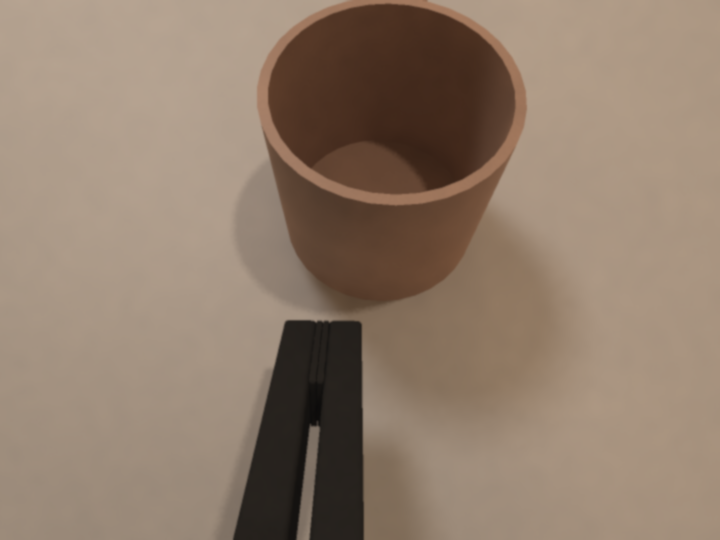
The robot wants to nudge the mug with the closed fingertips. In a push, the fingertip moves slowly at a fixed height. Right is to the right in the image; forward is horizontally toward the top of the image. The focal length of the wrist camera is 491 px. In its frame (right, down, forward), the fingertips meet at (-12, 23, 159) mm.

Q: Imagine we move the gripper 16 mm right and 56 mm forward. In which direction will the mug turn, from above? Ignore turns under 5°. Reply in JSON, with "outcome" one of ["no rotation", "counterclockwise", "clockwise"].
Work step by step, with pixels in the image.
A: The push goes from (323, 341) to (370, 195).
In the image, it goes mostly up.
The center of mass is at (385, 162). Projected to the push's height, it's at (387, 148).
The push's line passes through the center of mass.
Pushing up, through the center of mass, slides it with almost no turn.
Answer: {"outcome": "no rotation"}
